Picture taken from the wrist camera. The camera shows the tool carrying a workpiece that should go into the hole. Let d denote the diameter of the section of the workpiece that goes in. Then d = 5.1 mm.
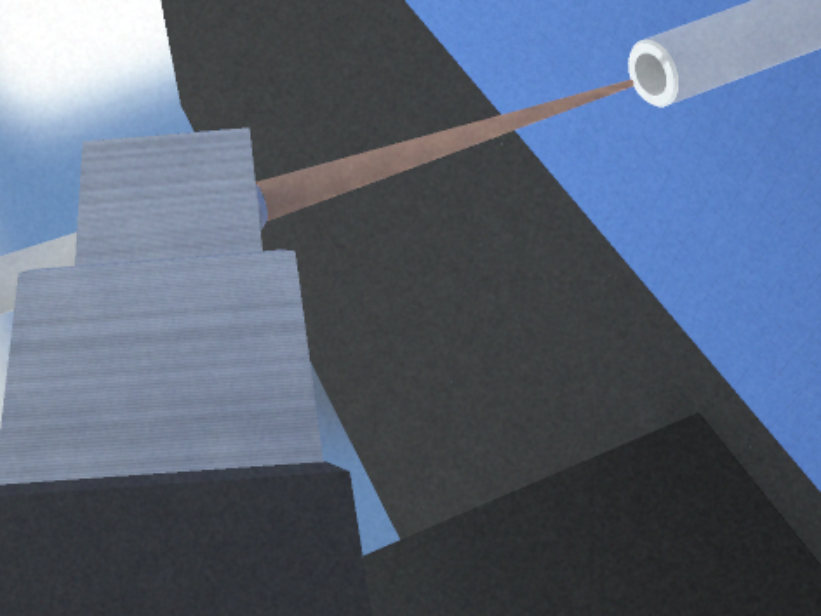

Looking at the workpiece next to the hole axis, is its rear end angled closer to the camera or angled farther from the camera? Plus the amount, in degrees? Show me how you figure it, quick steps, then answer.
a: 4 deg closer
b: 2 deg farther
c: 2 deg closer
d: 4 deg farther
If it were straight, the workpiece would be seen about 56° from end-on
It's seen about 54° from end-on
Its rear end leans 56 - 54 = 2° closer to the camera, so its tip points farther from the camera
Answer: c
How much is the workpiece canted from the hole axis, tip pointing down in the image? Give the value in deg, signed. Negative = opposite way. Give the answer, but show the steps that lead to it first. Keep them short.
Tip at x=631, y=83
50 mm back along its center line: x=289, y=192
If it were straight, that would be at x=291, y=207
The difference has a component of 14.6 px up in the image
At about 7.87 px/mm, that's 14.6 / 7.87 = 1.9 mm
Its rear end leans asin(1.9 / 50) = 2° that way, so its tip points down in the image
Answer: 2
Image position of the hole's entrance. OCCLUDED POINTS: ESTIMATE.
x=650, y=74
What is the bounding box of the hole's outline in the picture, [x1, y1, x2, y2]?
[635, 52, 666, 95]
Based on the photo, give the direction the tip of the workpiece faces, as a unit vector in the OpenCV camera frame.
[0.94, -0.30, 0.16]
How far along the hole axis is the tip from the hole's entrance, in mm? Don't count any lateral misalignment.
2.9 mm
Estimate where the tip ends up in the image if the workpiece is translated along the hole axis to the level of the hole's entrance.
x=649, y=76
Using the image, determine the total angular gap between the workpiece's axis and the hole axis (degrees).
3 deg
